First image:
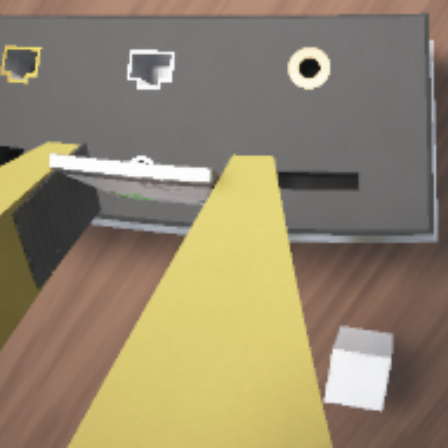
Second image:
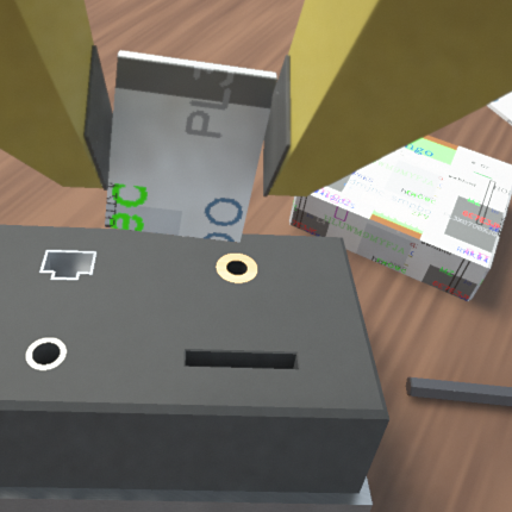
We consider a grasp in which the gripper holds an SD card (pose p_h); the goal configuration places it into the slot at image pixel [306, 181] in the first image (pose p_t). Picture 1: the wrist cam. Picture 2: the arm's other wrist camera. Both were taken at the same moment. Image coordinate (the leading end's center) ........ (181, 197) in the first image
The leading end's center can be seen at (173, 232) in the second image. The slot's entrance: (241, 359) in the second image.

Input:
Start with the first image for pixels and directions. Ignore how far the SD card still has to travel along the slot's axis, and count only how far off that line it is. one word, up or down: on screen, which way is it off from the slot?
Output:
down
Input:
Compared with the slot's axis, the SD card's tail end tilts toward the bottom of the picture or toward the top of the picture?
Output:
up
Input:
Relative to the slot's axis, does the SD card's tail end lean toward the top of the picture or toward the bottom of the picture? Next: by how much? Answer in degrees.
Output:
up, 4.0°
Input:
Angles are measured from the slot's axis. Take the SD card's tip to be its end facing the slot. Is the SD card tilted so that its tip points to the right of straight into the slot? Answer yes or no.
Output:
no
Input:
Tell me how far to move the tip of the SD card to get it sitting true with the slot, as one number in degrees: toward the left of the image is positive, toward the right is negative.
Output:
-5.6°
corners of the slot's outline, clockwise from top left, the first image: (256, 171), (358, 173), (358, 190), (255, 187)
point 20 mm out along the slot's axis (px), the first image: (293, 174)
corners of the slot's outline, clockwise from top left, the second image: (185, 349), (296, 353), (298, 368), (185, 365)
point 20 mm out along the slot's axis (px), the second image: (250, 300)
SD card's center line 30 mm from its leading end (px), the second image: (196, 76)
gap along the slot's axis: 45 mm
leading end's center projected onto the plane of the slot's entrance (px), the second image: (169, 384)
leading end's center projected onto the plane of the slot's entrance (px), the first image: (241, 207)
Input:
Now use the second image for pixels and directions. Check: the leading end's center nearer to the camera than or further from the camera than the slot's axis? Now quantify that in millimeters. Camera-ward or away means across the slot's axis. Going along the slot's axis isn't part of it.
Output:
nearer, 9 mm
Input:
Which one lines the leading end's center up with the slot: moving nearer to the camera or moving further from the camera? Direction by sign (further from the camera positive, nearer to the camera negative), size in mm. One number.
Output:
9
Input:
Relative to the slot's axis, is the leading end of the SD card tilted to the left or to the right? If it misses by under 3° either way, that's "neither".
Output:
left
